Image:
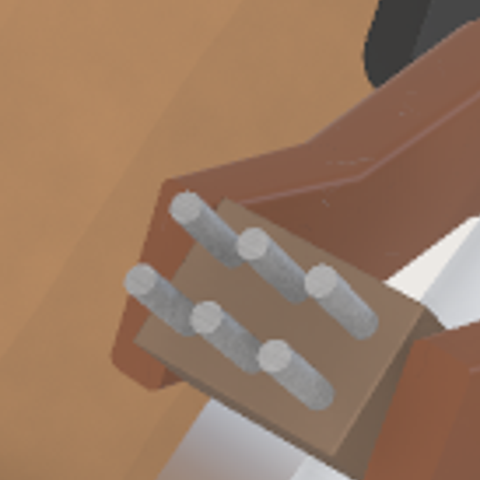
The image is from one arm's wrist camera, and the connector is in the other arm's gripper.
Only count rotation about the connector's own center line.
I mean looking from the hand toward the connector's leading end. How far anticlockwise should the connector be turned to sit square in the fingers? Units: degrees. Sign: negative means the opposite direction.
+3
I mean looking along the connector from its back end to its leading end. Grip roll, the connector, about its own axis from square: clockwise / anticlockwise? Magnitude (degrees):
3 degrees clockwise
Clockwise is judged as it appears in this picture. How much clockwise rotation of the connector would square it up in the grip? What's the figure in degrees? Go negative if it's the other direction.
+3
